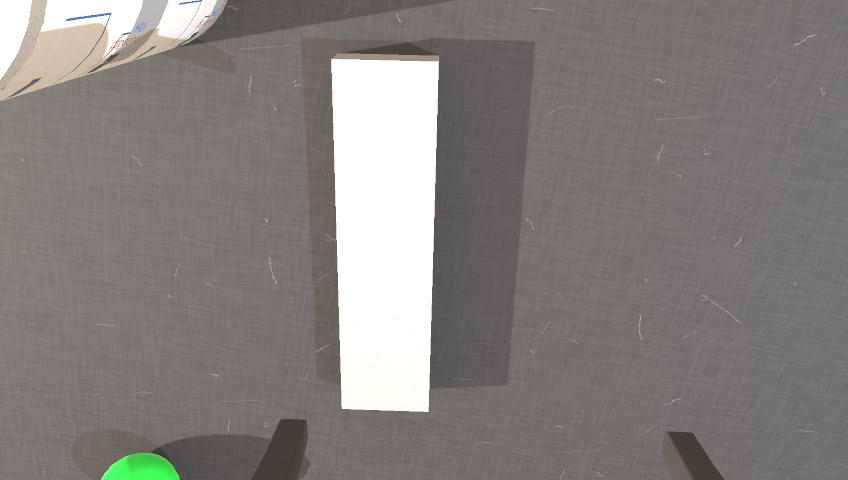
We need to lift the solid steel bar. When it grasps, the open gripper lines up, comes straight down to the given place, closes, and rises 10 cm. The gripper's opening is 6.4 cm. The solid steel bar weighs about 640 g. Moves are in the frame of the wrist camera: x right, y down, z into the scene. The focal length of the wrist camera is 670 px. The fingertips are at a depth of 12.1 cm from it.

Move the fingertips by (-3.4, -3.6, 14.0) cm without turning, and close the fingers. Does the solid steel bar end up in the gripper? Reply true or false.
true

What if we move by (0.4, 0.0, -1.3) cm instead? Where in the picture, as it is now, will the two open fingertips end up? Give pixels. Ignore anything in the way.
(320, 453) and (720, 466)

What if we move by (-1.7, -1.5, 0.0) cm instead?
(213, 346) and (568, 357)

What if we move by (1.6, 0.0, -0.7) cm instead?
(396, 441) and (775, 454)

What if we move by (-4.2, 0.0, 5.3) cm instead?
(180, 372) and (426, 379)

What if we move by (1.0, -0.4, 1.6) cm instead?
(368, 388) and (683, 398)

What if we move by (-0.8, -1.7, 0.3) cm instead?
(268, 335) and (613, 346)
